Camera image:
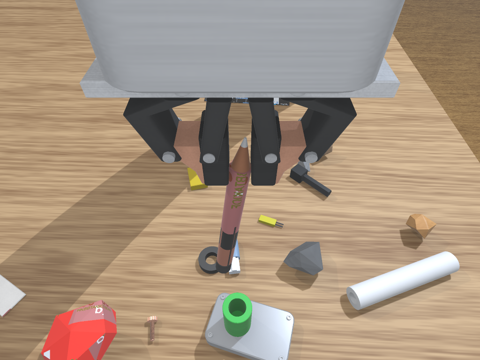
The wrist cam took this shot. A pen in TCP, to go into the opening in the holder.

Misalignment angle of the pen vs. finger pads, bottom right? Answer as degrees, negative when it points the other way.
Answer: -7
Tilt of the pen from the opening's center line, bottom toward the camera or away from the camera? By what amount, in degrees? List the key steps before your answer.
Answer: Bottom at (223, 267)
50 mm back along its center line: (231, 221)
If it were straight, that would be at (219, 224)
The difference has a component of 2.8 px away from the camera
At about 1.61 px/mm, that's 2.8 / 1.61 = 1.7 mm
Its top leans asin(1.7 / 50) = 2° that way, so its bottom points toward the camera
=> toward, 2°
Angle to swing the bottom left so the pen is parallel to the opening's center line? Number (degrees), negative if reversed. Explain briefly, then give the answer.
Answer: Bottom at (223, 267)
50 mm back along its center line: (231, 221)
If it were straight, that would be at (219, 224)
The difference has a component of 12.1 px right
At about 1.92 px/mm, that's 12.1 / 1.92 = 6.3 mm
Its top leans asin(6.3 / 50) = 7° that way, so its bottom points left
=> -7
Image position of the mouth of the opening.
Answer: (237, 307)
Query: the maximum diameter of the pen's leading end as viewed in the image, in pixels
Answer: 12 px
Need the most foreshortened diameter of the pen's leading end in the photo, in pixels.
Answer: 11 px
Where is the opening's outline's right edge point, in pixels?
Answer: (246, 306)
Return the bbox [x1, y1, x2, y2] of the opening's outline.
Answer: [228, 298, 246, 316]
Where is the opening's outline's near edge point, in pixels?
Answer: (237, 316)
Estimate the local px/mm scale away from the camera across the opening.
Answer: 1.3
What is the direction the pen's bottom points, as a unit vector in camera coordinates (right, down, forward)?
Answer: [-0.12, 0.69, 0.72]
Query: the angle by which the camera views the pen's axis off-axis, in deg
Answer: 28°
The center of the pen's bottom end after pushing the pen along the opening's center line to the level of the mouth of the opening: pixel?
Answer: (226, 305)
